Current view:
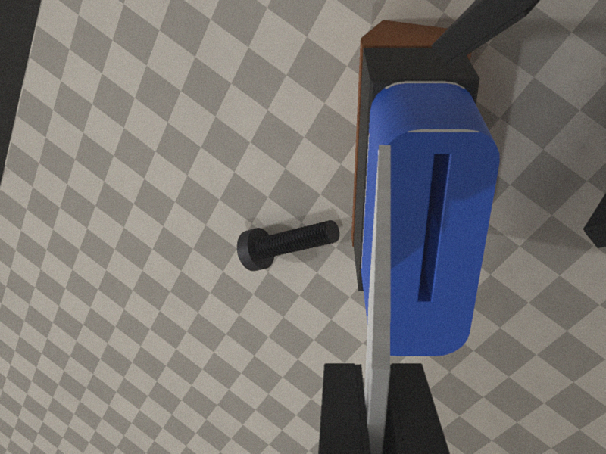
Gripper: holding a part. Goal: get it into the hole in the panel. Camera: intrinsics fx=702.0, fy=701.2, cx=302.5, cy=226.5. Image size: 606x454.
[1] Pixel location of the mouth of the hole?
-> (432, 233)

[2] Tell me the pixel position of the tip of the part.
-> (378, 227)

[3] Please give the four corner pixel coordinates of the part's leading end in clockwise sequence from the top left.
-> (378, 144), (390, 145), (378, 299), (368, 299)

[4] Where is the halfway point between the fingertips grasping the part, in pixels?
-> (370, 408)

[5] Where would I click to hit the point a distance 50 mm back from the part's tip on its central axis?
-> (375, 366)

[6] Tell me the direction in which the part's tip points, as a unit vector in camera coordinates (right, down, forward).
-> [0.10, -0.55, 0.83]

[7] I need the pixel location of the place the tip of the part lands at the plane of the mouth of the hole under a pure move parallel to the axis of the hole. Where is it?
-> (375, 207)

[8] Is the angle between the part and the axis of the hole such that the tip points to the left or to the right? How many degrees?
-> right, 6 degrees

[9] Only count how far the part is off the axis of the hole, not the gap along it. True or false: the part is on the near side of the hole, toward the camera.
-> True
